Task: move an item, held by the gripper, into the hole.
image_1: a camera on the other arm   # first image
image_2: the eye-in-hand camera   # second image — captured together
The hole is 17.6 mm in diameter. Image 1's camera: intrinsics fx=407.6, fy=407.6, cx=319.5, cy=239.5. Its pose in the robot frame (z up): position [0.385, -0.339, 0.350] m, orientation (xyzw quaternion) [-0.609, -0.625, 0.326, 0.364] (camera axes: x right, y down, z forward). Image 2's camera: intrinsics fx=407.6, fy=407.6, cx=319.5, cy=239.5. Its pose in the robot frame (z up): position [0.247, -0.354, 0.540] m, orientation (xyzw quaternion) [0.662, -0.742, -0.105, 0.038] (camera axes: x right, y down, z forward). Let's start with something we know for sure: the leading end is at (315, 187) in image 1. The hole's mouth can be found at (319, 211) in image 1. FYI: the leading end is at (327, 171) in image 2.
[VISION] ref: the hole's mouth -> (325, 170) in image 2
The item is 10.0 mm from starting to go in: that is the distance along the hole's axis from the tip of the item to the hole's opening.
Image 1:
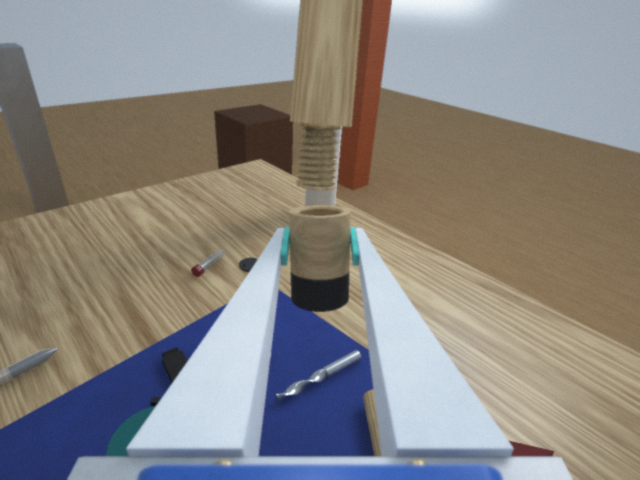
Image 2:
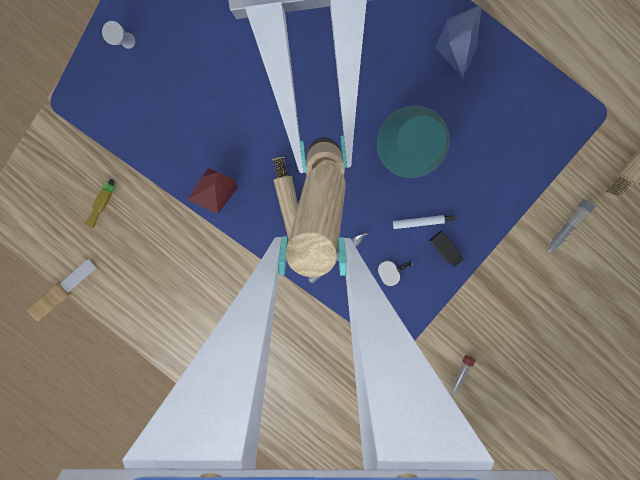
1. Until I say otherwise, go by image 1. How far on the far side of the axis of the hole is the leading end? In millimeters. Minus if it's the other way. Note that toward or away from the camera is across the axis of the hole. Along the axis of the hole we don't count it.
-2

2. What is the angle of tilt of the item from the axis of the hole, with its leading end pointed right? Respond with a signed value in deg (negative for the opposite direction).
-5.0

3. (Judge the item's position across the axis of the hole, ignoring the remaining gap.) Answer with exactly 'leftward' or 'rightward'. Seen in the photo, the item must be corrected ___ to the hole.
rightward

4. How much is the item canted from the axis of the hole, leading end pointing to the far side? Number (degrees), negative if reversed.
1.2
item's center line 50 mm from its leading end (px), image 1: (327, 48)
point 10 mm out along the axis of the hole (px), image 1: (319, 186)
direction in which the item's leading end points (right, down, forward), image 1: [-0.09, 0.96, 0.28]
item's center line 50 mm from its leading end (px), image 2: (321, 202)
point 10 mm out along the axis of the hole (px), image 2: (325, 175)
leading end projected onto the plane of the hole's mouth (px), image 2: (327, 166)
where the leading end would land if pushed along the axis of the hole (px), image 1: (315, 212)

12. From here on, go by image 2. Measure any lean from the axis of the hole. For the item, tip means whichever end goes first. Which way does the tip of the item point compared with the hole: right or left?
Right

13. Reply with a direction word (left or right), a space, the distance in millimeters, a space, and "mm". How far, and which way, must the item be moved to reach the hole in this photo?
left 2 mm

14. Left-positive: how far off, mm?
-2 mm

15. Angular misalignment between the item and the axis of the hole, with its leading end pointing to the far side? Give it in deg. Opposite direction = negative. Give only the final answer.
0.9

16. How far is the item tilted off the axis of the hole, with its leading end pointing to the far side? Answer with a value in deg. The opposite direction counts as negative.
0.9
